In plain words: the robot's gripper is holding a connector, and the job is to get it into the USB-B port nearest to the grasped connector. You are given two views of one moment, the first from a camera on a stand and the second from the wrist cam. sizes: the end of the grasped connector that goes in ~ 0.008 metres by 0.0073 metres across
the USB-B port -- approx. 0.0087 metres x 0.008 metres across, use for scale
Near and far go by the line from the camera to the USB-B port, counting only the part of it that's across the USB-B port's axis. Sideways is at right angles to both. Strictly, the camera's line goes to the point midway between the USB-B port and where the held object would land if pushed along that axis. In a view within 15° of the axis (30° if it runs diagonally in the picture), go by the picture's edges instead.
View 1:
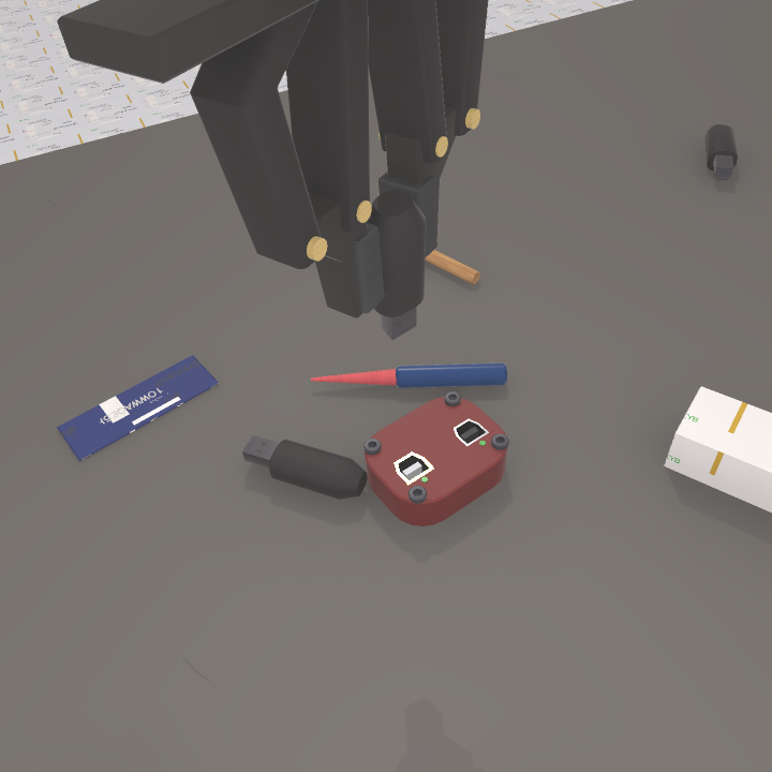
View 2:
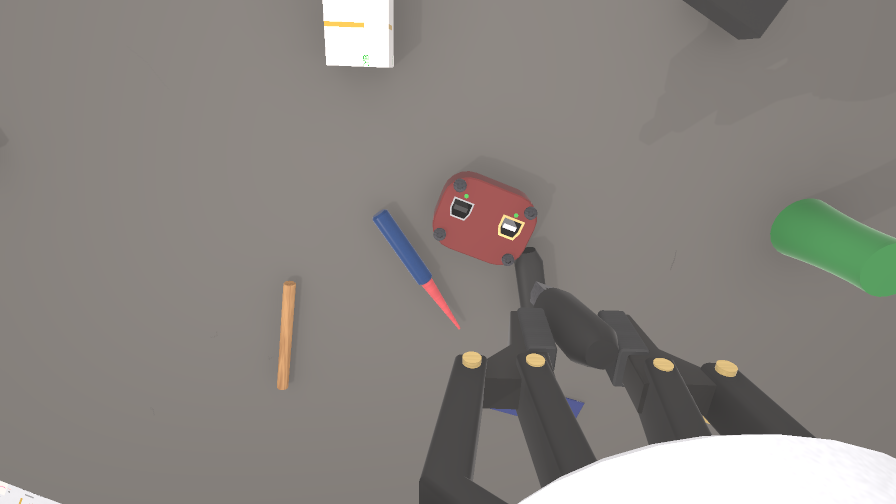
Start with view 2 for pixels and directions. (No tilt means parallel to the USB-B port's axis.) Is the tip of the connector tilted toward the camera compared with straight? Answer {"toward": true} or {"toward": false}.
{"toward": false}

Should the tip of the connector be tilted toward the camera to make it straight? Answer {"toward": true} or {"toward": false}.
{"toward": true}

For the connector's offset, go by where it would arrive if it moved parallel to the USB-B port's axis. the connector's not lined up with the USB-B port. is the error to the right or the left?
to the right

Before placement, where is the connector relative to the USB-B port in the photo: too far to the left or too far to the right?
It's too far to the right.

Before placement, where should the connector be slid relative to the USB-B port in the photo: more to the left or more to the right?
It should be slid more to the left.

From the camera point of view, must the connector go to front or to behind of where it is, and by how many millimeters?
To front, 2 mm

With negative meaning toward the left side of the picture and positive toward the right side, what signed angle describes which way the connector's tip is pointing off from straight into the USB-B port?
-10.8°
